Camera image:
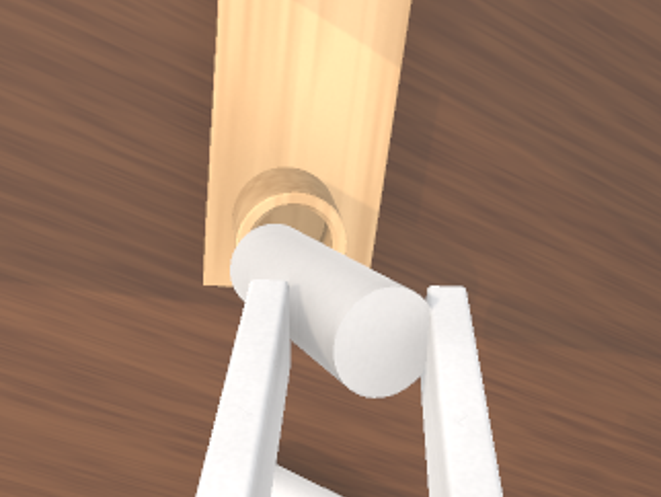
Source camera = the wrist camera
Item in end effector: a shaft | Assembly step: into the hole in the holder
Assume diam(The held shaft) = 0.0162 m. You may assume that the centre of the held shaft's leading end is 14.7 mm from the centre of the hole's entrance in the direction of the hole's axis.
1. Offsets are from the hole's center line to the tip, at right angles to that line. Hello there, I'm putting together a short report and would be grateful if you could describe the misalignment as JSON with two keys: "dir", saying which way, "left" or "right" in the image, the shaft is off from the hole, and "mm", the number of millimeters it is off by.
{"dir": "left", "mm": 5}
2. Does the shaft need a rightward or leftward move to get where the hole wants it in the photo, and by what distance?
Rightward, 5 mm
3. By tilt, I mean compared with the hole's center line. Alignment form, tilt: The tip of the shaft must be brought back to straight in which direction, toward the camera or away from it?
The tip must be brought back 5° toward the camera.
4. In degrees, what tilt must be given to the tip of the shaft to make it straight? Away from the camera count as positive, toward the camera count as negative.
-5°
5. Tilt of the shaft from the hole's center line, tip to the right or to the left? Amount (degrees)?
Left, 18°
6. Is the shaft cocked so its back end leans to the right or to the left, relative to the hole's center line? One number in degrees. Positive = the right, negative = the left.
18
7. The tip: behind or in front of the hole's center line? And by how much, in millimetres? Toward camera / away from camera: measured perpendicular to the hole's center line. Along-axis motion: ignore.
In front, 3 mm
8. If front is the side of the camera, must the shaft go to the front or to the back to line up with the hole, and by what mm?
To the back, 3 mm.
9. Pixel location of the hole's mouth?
[292, 246]
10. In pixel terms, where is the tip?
[272, 266]
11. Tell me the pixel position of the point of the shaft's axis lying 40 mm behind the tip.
[374, 335]
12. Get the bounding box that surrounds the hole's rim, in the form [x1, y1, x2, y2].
[251, 208, 333, 283]
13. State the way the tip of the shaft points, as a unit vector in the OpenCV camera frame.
[-0.44, -0.28, 0.85]
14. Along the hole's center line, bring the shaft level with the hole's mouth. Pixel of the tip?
[265, 236]
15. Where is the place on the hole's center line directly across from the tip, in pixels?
[301, 277]
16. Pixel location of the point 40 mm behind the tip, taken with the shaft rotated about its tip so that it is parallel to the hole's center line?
[295, 383]
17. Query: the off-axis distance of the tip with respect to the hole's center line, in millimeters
6 mm
